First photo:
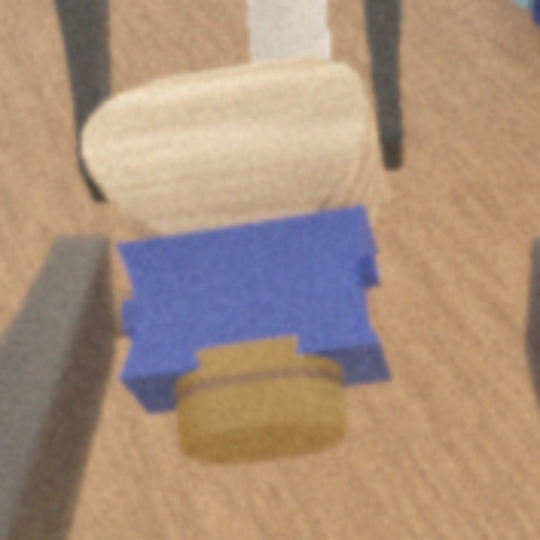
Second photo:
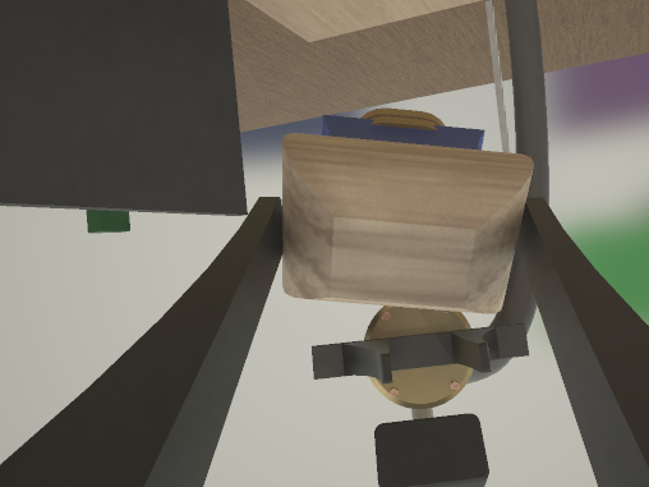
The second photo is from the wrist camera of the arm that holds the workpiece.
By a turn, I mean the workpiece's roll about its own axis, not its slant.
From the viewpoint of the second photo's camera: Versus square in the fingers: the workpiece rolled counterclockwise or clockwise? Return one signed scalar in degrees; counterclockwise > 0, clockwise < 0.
-5
